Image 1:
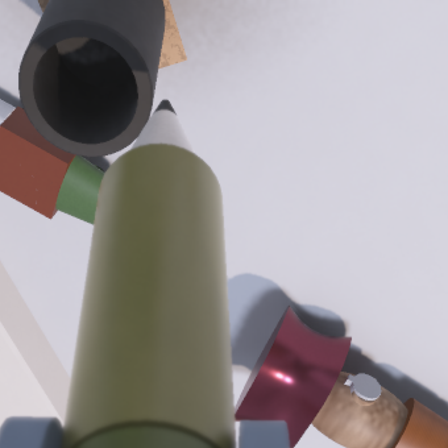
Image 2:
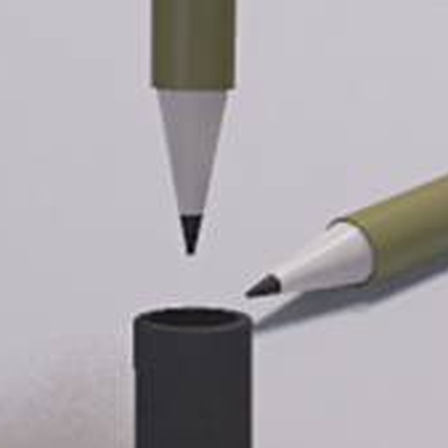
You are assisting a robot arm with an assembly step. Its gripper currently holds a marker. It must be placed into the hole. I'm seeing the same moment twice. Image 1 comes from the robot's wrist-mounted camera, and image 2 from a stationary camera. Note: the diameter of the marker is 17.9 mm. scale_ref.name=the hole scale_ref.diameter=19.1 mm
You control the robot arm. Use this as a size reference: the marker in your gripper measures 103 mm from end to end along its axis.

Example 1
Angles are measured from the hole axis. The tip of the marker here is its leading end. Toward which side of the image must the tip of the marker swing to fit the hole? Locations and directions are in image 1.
Right
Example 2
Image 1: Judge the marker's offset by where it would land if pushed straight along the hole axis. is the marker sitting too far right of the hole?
yes
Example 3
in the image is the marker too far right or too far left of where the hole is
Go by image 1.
too far right
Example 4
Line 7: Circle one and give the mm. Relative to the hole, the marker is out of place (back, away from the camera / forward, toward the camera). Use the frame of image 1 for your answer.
Forward, toward the camera, 6.2 mm
